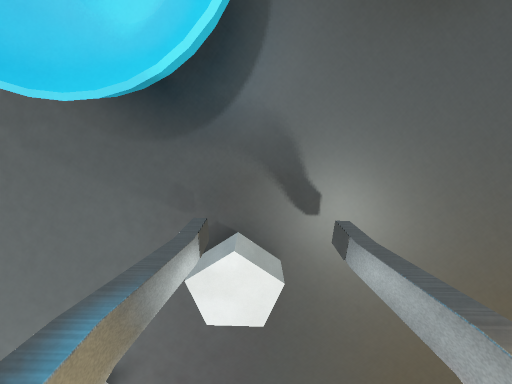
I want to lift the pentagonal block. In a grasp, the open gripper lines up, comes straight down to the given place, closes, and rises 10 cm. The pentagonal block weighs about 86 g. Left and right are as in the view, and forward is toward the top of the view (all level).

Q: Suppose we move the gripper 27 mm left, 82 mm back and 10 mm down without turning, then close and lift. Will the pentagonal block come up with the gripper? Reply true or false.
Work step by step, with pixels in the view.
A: Open fingertips: [188, 307] and [285, 309]
Their height above the table: 14 mm
Way in: clear.
The fingers overlap it by 12 mm from their tips.
Width at the pads: 53 mm
Once gripped, the pads press on it about 20° from head-on.
Weight: about 86 g
Center of mass: [236, 282], 28 mm horizontally from the middle of where it's gripped
The pads can hold that.
Answer: true

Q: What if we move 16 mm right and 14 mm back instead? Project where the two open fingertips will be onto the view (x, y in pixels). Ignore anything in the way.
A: [232, 247] and [353, 250]

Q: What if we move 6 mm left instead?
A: [200, 229] and [324, 231]
